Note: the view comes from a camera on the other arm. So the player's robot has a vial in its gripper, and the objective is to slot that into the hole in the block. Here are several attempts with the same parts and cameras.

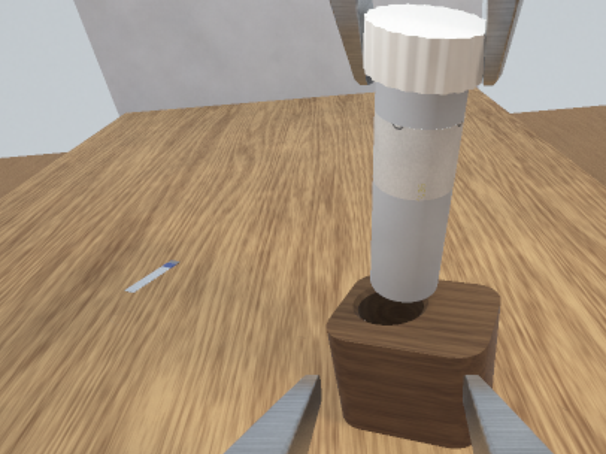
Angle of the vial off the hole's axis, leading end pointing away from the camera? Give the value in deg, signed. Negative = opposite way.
9
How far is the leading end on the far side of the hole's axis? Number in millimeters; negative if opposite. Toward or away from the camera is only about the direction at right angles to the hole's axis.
-1.3
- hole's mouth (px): [390, 303]
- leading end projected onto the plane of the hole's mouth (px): [405, 303]

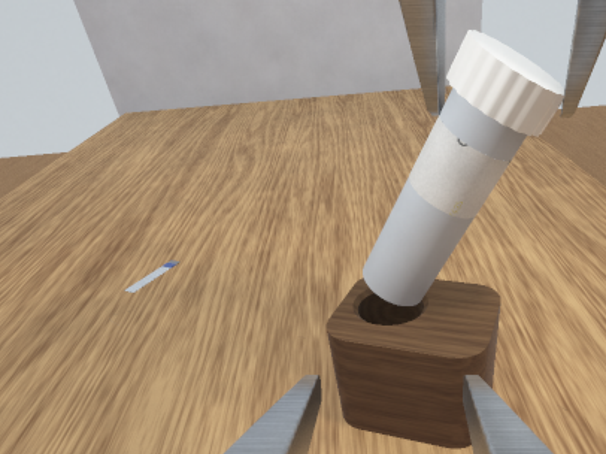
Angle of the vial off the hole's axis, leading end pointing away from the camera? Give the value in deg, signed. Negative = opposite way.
8
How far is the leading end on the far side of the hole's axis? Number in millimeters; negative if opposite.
1.4
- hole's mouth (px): [390, 303]
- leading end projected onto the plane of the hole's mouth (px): [393, 301]

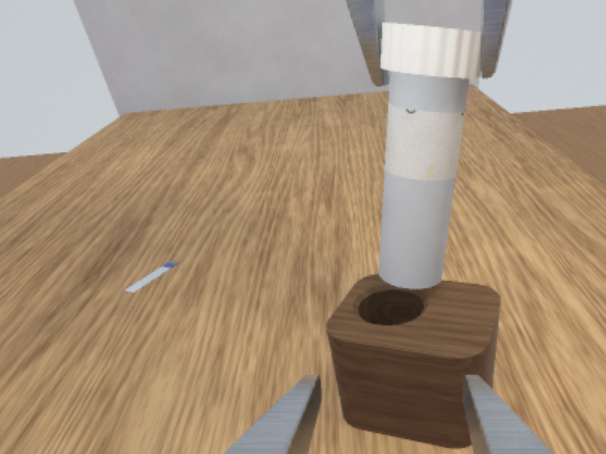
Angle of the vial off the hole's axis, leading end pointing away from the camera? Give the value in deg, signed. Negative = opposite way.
-5
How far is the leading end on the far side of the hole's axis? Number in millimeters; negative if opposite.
11.4
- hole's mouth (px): [390, 303]
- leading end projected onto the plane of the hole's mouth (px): [410, 288]
